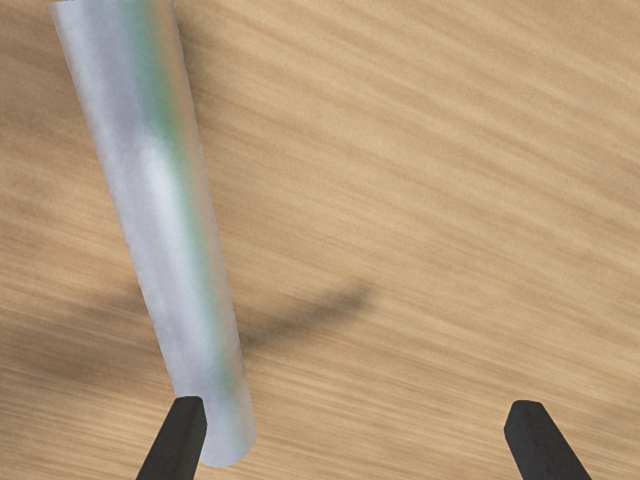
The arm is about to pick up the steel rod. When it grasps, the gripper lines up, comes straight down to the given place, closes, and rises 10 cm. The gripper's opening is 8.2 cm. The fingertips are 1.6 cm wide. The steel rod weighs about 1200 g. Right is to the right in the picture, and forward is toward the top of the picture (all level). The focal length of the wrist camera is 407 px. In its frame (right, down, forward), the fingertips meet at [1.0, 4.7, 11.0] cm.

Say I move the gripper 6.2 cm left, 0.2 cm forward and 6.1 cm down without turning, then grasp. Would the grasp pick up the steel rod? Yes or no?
Yes

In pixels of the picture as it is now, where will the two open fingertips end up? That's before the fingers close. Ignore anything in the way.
[87, 276] and [292, 279]

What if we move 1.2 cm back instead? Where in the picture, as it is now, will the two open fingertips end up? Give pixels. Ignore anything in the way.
[211, 440] and [498, 444]

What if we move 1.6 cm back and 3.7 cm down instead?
[236, 354] and [458, 357]

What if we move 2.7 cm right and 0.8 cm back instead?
[304, 432] and [597, 436]

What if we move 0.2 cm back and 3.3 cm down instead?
[230, 334] and [468, 336]

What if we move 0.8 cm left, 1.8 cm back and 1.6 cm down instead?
[202, 406] and [452, 409]

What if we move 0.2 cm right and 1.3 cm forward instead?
[204, 378] and [525, 383]

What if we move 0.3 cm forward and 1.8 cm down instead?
[218, 353] and [486, 356]
